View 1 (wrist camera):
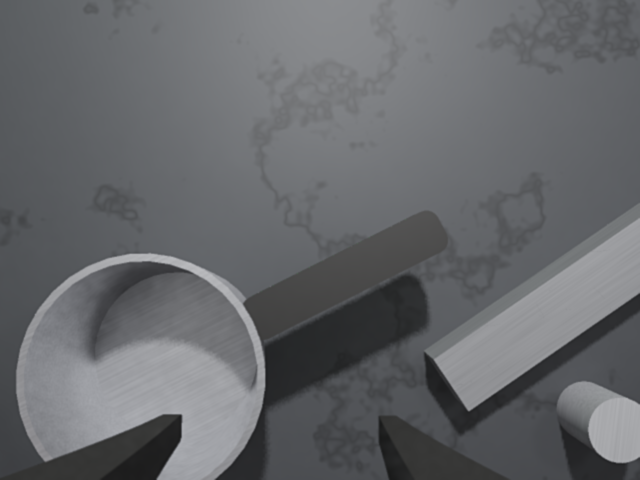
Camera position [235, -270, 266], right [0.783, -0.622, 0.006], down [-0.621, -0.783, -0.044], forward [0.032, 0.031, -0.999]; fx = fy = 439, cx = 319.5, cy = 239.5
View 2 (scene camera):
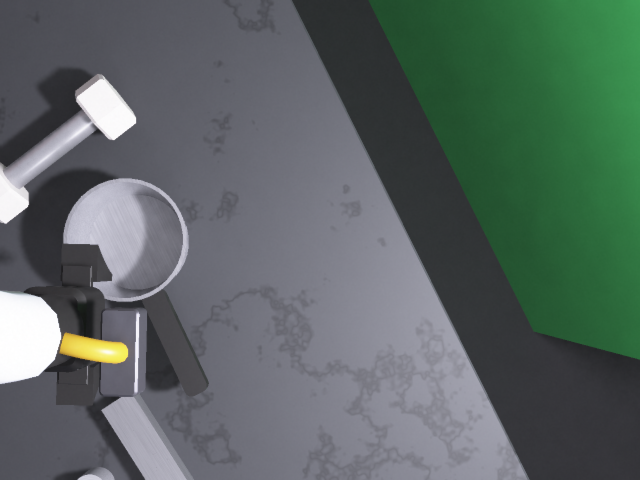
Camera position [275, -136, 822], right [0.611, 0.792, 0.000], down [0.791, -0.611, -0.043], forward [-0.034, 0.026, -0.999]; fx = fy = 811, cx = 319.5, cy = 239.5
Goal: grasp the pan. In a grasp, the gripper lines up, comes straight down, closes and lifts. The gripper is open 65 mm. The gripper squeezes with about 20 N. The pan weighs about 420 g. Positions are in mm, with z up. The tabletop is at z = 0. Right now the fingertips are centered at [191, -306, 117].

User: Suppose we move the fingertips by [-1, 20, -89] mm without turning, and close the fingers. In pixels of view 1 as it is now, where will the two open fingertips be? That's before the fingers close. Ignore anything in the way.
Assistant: [209, 334] and [330, 335]

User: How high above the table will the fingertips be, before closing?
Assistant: 28 mm

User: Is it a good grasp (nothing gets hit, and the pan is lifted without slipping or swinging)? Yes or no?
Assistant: No

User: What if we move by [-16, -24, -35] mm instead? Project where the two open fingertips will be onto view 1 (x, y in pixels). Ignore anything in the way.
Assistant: [212, 466] and [372, 467]

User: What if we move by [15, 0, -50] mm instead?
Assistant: [243, 361] and [389, 363]

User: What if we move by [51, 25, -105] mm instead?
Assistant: [281, 266] and [394, 267]

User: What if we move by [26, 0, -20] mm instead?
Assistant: [253, 362] and [424, 364]

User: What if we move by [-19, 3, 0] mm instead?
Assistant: [129, 455] and [326, 457]
